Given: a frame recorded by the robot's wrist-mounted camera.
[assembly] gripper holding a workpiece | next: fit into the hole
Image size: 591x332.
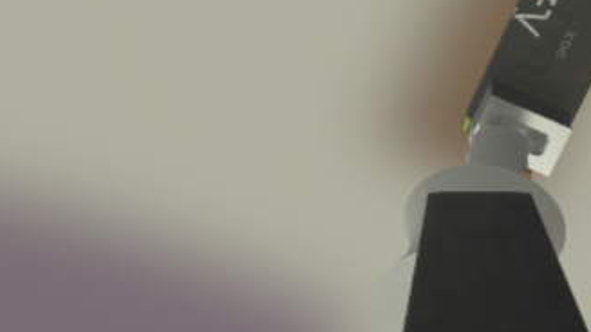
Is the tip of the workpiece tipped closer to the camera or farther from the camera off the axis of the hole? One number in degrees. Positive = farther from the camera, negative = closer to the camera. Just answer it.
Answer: 2

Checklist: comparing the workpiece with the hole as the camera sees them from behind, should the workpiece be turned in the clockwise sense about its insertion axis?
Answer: Yes

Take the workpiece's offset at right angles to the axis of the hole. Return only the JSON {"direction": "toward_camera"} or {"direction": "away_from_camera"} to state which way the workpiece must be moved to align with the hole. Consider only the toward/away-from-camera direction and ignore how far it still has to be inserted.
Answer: {"direction": "away_from_camera"}

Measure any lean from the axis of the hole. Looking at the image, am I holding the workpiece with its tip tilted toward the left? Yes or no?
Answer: No

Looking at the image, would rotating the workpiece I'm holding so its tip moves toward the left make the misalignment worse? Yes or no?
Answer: No

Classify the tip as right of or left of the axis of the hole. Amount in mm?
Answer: 3.5 mm left

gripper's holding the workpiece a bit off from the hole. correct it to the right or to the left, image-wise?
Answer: to the right

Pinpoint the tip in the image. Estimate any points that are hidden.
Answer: (502, 133)

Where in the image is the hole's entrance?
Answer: (520, 136)

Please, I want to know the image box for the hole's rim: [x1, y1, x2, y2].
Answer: [493, 118, 547, 153]

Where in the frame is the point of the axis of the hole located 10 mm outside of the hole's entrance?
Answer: (520, 157)

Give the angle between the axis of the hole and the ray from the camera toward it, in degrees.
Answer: 24

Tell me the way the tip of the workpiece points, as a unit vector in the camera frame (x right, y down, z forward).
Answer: [0.14, -0.18, 0.97]

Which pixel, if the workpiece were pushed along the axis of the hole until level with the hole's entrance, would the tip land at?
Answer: (502, 128)

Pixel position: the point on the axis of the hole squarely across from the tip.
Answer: (520, 141)
